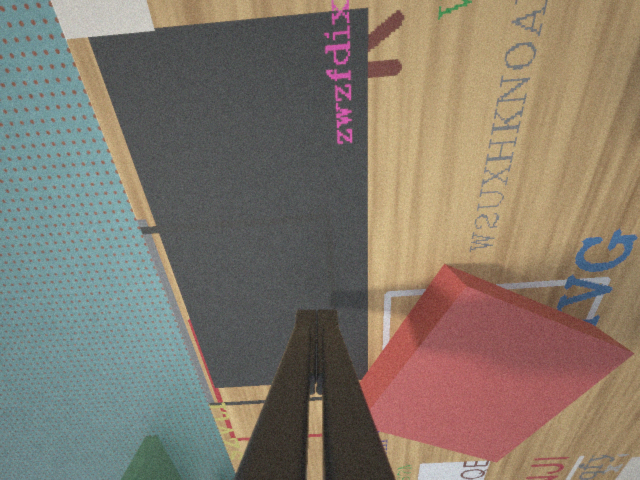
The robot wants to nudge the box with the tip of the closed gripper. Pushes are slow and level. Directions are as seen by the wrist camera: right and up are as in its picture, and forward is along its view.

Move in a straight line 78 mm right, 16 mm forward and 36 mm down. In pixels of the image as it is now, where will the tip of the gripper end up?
(456, 373)

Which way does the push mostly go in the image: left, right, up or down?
right

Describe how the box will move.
It slides along with almost no turn.

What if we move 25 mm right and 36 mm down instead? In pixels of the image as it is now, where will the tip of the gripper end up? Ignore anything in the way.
(367, 390)

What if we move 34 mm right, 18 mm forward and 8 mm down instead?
(377, 322)
